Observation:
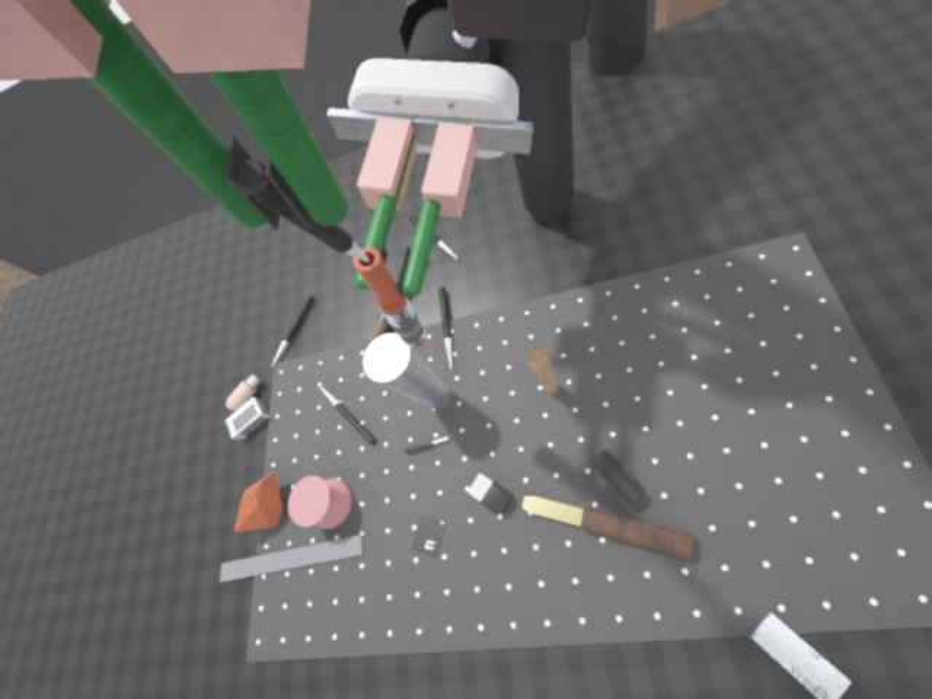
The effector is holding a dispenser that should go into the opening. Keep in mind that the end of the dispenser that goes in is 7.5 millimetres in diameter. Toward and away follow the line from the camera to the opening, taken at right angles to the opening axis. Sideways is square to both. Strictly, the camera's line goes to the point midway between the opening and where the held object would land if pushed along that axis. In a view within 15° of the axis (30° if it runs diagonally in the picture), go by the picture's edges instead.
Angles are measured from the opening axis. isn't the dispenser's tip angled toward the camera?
no
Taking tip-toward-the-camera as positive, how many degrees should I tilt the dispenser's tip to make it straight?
18 degrees
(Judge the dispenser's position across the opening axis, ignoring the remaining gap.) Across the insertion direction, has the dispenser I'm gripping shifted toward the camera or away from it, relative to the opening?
It has shifted toward the camera.
